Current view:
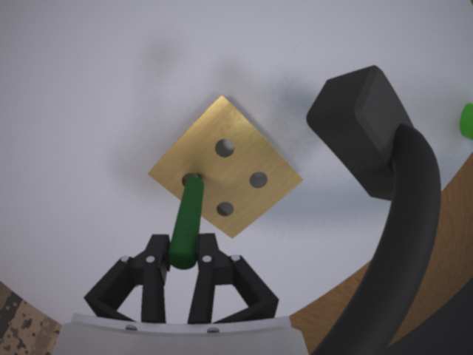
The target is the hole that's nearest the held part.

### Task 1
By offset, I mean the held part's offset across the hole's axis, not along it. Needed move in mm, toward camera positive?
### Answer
-2 mm

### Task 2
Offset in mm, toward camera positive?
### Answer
2 mm

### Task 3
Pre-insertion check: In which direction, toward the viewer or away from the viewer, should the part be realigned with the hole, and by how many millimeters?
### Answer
Away from the viewer, 2 mm

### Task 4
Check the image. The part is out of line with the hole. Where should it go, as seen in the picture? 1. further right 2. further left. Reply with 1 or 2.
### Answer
2

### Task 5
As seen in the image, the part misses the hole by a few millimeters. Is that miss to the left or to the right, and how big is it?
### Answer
To the right, 4 mm
